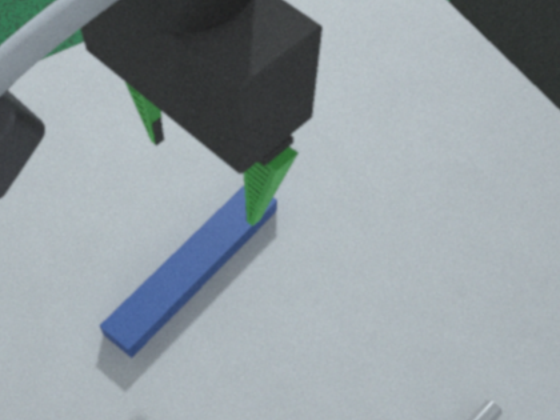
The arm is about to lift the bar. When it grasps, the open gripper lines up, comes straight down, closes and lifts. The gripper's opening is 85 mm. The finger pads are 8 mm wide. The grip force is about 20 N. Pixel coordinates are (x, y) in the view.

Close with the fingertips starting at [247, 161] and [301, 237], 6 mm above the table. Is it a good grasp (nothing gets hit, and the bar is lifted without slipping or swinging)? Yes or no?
No
